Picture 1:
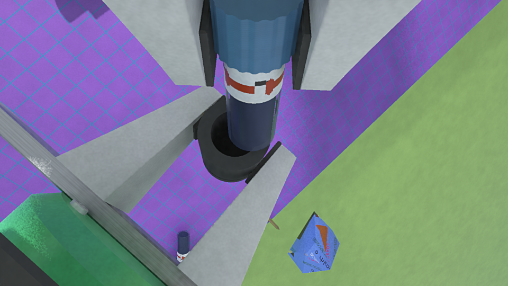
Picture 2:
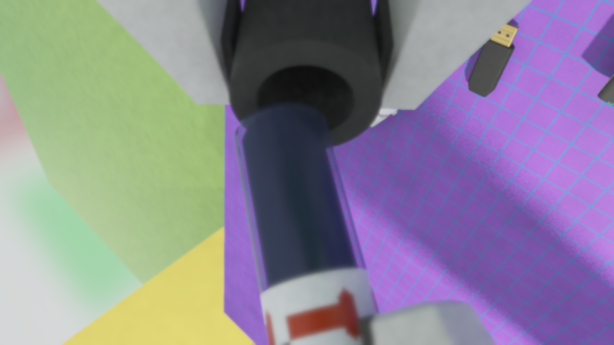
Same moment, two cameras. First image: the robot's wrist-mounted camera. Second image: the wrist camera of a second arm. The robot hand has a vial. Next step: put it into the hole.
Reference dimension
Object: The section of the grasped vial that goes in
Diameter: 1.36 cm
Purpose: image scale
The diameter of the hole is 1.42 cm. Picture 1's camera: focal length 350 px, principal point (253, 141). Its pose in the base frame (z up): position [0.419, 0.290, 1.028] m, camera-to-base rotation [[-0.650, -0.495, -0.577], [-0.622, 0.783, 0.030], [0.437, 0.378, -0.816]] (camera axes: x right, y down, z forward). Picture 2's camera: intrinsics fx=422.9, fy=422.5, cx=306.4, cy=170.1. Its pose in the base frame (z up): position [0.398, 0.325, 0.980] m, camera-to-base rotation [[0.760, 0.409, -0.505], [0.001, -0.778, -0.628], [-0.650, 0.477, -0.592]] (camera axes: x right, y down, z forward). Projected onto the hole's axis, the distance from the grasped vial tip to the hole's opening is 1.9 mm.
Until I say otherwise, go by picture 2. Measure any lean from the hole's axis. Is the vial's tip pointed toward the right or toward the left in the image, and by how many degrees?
Toward the left, 14°
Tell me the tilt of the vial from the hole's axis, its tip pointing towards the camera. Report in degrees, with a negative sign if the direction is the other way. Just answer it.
10
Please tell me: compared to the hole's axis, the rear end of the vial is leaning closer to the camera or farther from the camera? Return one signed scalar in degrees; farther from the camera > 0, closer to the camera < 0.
10
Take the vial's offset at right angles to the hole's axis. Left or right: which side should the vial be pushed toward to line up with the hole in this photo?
right
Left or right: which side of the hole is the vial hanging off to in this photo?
left
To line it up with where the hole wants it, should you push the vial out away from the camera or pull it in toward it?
Pull in
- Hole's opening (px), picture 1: (234, 133)
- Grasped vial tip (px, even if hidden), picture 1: (251, 132)
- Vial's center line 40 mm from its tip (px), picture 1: (255, 24)
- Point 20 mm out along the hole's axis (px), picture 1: (238, 112)
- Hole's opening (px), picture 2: (305, 103)
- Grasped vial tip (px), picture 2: (279, 126)
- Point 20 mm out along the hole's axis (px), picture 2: (302, 226)
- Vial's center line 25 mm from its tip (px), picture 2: (317, 297)
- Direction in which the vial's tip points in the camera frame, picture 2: [-0.21, -0.89, 0.41]
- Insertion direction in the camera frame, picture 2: [0.02, -0.82, 0.58]
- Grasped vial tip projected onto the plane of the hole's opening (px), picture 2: (280, 116)
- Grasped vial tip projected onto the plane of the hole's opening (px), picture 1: (251, 134)
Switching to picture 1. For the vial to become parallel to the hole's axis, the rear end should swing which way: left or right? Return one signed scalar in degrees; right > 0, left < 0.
8
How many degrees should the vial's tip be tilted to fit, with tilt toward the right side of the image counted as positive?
-8°
